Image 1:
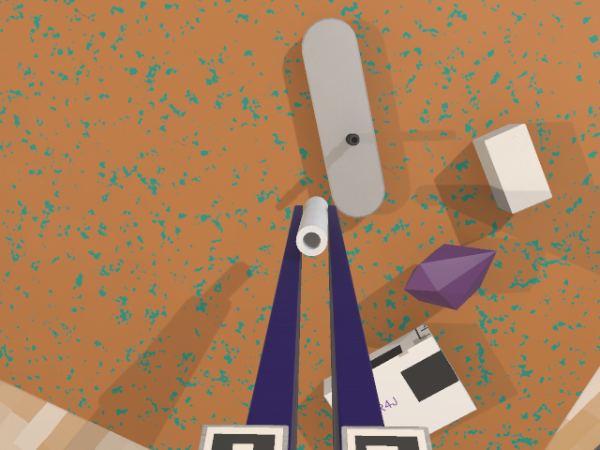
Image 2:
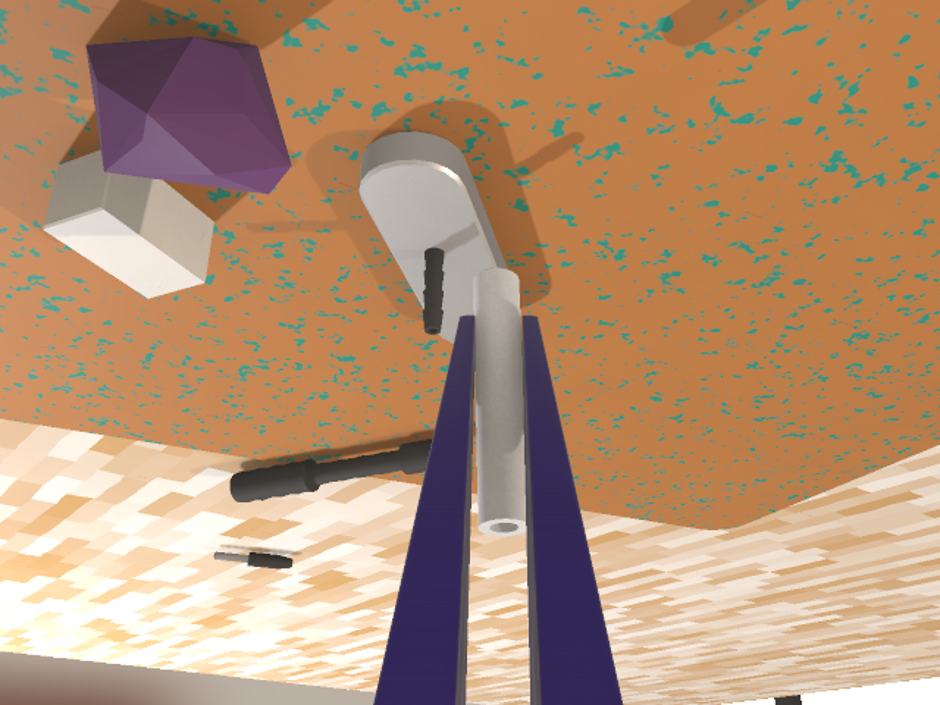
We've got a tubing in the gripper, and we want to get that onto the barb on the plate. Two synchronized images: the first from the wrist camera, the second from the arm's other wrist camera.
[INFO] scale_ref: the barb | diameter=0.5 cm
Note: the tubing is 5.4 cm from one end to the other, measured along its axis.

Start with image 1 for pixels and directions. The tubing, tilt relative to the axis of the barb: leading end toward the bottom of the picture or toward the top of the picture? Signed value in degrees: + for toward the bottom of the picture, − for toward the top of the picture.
-2
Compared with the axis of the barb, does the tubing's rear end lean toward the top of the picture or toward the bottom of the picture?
Down
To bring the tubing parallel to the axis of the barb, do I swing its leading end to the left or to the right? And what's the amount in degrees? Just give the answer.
Left, 1°
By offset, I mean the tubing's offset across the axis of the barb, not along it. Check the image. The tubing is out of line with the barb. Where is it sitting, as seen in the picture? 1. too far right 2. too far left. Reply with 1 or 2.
2
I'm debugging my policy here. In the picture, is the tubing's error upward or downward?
Downward
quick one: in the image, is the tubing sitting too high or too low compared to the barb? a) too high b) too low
b
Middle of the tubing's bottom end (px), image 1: (316, 207)
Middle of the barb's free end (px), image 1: (354, 139)
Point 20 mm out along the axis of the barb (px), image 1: (357, 140)
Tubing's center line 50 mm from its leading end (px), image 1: (312, 237)
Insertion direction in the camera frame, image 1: [0.04, -0.18, 0.98]
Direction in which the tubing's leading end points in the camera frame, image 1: [0.06, -0.22, 0.97]
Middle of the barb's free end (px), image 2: (432, 330)
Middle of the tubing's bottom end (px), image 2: (496, 279)
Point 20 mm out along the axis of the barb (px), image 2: (430, 408)
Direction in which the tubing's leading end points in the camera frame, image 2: [-0.01, -0.87, 0.49]
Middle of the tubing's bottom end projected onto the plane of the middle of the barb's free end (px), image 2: (496, 269)
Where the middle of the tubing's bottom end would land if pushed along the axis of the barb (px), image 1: (316, 206)
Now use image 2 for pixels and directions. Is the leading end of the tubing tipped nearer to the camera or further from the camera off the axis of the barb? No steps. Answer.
Further
